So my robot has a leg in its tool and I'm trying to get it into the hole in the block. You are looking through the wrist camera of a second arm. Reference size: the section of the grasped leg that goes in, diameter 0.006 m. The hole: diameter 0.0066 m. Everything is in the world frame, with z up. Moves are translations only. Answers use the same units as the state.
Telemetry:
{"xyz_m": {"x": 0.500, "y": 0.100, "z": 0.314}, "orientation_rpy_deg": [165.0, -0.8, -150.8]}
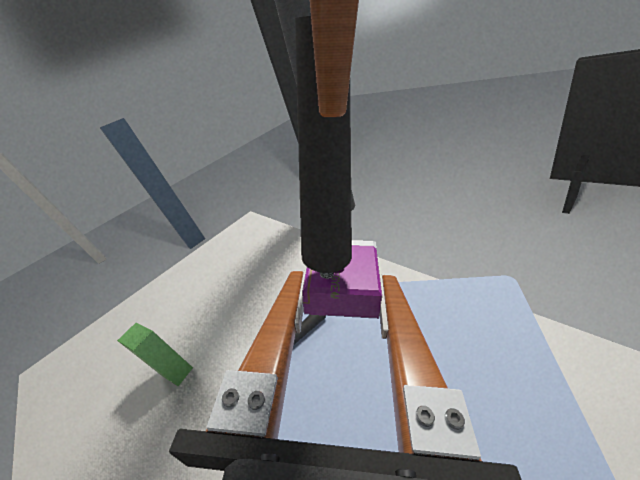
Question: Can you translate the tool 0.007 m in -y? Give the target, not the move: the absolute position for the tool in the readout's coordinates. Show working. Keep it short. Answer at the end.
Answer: Now at {"x": 0.500, "y": 0.100, "z": 0.314}
Move by {"x": 0.000, "y": -0.007, "z": 0.000}
x: 0.500 + 0.000 = 0.500
y: 0.100 - 0.007 = 0.093
z: 0.314 + 0.000 = 0.314
Final answer: {"x": 0.500, "y": 0.093, "z": 0.314}
